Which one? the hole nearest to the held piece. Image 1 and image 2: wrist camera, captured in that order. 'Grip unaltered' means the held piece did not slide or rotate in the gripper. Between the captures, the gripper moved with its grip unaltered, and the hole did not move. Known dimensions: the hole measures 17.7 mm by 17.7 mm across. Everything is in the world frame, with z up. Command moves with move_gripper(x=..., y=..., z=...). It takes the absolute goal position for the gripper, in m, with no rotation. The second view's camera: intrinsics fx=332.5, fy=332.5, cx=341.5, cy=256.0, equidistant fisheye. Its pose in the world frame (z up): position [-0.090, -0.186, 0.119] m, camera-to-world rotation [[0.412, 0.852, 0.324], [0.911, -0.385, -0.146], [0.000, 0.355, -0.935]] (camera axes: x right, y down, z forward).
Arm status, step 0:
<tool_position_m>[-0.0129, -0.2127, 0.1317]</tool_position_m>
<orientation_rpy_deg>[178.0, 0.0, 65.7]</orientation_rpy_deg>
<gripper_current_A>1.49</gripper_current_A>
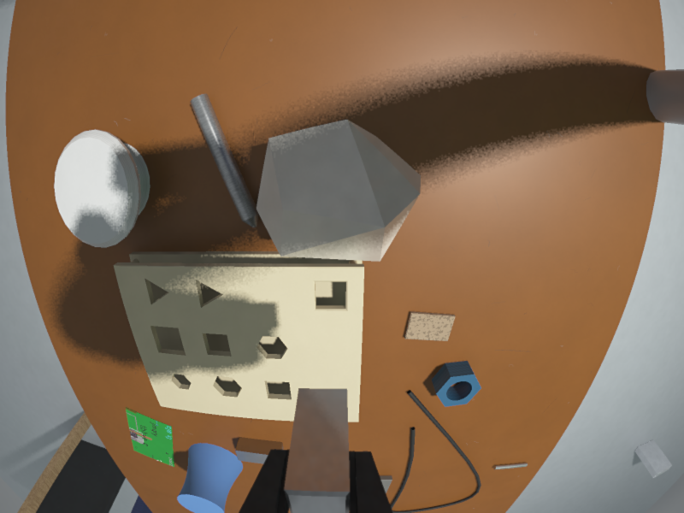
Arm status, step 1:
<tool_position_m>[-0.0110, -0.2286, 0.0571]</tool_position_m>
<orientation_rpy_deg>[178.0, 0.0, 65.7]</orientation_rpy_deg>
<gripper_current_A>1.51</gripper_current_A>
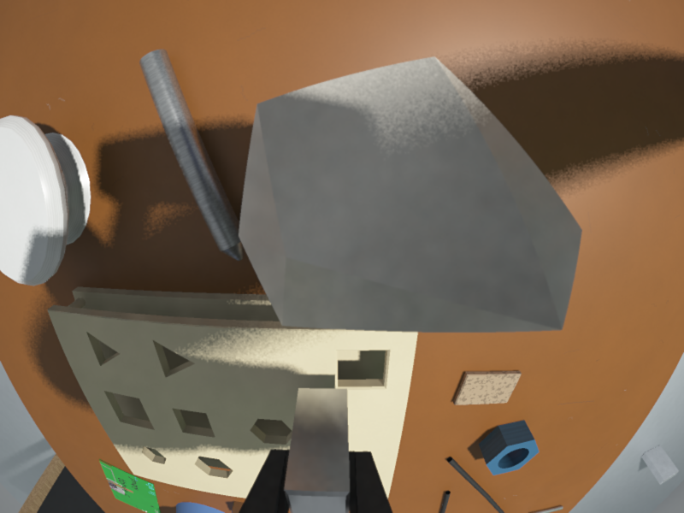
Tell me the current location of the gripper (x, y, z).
[-0.0110, -0.2286, 0.0571]
